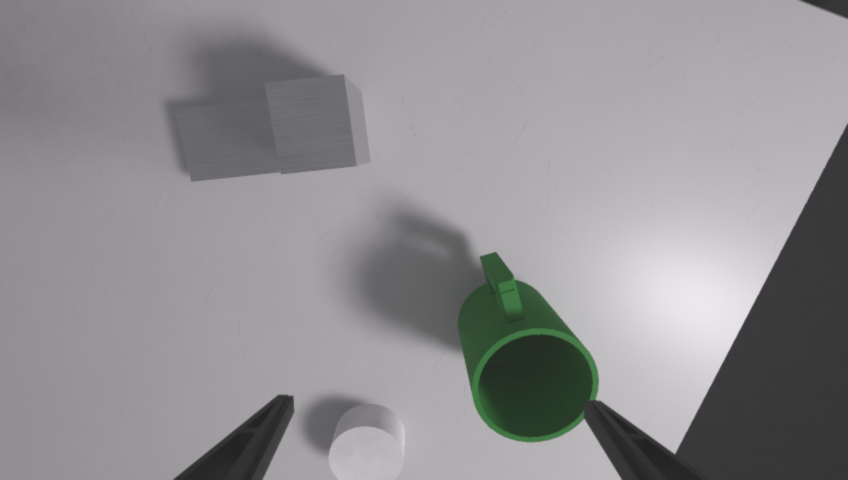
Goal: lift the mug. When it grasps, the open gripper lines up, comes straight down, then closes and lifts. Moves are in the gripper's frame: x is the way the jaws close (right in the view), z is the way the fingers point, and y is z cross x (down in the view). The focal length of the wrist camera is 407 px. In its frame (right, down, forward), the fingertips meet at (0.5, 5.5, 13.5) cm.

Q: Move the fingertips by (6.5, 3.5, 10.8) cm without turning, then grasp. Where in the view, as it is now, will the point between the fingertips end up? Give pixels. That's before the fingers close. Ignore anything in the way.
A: (534, 349)

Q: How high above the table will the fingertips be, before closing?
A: 6.8 cm

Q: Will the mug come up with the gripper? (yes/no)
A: yes
